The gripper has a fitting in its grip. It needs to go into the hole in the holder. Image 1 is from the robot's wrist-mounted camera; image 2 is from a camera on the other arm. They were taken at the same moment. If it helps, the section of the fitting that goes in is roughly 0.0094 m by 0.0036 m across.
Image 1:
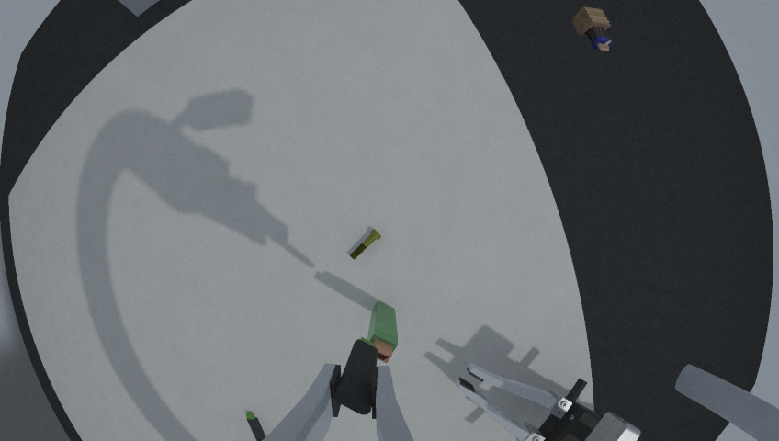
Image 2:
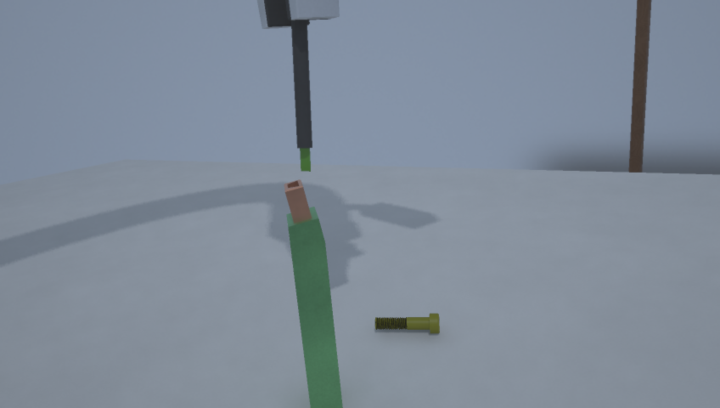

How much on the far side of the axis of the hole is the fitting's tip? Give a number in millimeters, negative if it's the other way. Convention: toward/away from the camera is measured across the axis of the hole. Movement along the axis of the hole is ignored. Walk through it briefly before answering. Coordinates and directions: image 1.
Image 1: tip at [367, 342], hole at [380, 356]
Image 2: tip at [305, 170], hole at [292, 184]
Let g be the gap along the axis, d the offset away from image 1's camera, and s the offset to the right in image 1
s ≈ -8.7 mm
In image 1 it looks -6.4 mm out along the axis: 0.57 g + 0.82 d + 0.04 s = -6.4
In image 2 it looks 3.8 mm out along the axis: 0.98 g - 0.06 d - 0.19 s = 3.8
Solving: g = 1.7 mm, d = -8.5 mm
Final answer: -8.5
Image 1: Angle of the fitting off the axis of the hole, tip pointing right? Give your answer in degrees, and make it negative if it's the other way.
-1
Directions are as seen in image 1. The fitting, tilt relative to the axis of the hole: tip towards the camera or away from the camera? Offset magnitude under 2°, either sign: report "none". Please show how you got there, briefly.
If it were straight, the fitting would be seen about 33° from end-on
It's seen about 20° from end-on
Its tail end leans 33 - 20 = 13° towards the camera, so its tip points away from the camera
Final answer: away
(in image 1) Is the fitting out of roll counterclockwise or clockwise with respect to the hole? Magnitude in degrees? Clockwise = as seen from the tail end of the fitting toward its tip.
clockwise, 3°
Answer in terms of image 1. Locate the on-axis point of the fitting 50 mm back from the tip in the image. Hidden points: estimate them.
[357, 381]
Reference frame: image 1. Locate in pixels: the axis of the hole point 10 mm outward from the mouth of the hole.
[378, 365]
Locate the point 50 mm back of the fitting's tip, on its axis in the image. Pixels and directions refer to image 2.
[299, 25]
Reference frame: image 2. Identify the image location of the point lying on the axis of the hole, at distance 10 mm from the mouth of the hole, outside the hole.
[284, 156]
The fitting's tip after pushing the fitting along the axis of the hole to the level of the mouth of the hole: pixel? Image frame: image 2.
[307, 174]
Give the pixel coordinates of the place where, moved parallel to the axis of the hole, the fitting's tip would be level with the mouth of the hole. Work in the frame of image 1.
[367, 341]
